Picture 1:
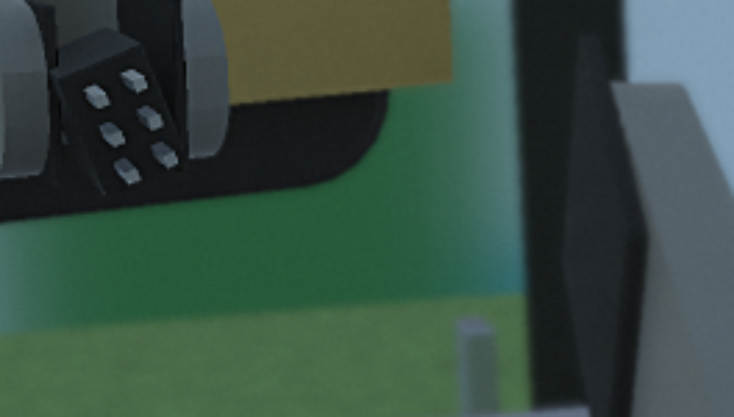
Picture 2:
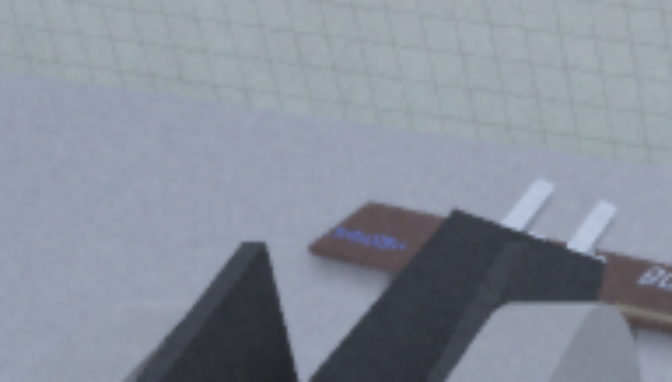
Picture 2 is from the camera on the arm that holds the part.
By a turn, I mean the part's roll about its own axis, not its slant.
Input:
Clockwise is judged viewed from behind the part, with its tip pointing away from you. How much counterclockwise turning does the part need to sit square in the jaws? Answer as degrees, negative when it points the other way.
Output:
19
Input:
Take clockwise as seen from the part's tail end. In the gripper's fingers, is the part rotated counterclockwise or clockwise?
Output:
clockwise
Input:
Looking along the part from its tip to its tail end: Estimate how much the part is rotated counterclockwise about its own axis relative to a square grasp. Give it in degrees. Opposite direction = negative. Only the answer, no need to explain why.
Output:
19
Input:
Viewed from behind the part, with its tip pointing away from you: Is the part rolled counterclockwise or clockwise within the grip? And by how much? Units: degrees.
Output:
clockwise, 19°
